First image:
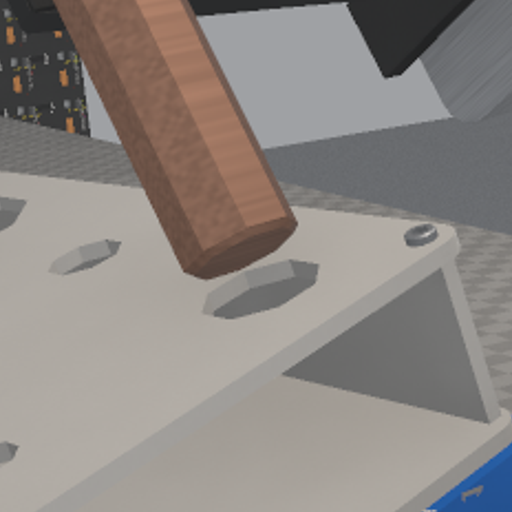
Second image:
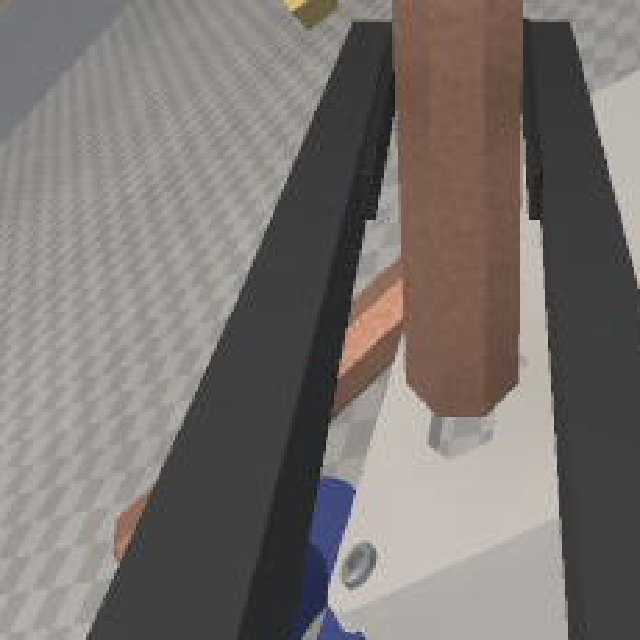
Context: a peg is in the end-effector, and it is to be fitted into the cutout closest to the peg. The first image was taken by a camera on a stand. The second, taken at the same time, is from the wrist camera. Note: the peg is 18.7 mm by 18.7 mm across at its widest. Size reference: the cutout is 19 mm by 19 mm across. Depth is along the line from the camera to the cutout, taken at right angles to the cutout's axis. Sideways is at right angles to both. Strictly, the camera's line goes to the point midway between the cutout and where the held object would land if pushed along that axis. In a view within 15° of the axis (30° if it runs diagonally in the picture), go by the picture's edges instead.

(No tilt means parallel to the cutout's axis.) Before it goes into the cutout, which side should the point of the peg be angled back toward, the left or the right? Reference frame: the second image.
It should be angled back toward the right.
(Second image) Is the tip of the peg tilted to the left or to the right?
The tip is tilted to the left.
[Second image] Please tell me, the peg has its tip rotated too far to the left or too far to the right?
Too far to the left.
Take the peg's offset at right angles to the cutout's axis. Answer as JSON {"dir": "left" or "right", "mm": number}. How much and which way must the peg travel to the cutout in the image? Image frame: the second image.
{"dir": "left", "mm": 0.8}
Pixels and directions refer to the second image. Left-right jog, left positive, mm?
0.8 mm
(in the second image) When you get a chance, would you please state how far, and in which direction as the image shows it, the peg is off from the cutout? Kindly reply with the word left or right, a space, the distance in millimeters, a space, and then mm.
right 0.8 mm
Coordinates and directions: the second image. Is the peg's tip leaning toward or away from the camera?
It's leaning away from the camera.
